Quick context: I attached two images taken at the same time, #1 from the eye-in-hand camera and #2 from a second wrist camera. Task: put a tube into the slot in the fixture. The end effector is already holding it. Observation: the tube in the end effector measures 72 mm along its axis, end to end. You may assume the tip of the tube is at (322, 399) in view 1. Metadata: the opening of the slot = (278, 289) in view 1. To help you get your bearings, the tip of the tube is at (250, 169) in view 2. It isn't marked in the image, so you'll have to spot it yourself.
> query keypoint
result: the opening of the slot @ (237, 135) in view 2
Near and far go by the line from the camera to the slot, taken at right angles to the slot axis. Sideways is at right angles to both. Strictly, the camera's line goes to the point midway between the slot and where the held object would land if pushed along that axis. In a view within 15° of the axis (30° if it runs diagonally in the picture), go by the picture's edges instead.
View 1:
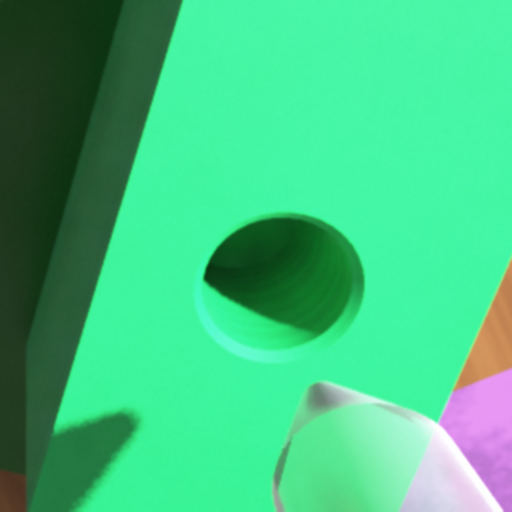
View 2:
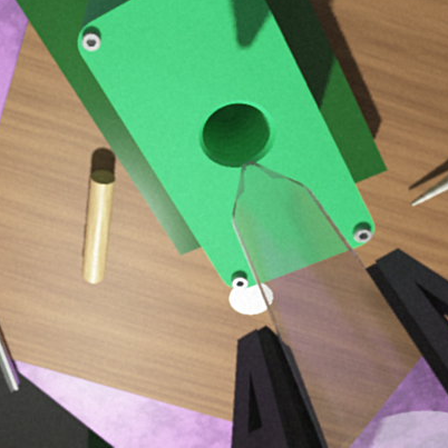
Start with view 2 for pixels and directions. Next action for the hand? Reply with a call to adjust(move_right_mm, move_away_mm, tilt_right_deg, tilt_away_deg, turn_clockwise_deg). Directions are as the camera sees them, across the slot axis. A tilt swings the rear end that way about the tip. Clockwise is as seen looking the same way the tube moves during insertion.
adjust(1.1, 3.7, -2, -2, 0)
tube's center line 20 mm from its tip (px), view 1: (369, 490)
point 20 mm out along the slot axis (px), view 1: (314, 355)
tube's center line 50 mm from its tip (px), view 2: (335, 324)
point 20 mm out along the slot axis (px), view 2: (254, 168)
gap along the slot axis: 24.8 mm
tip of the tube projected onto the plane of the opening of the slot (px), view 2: (229, 127)
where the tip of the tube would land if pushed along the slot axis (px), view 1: (277, 311)
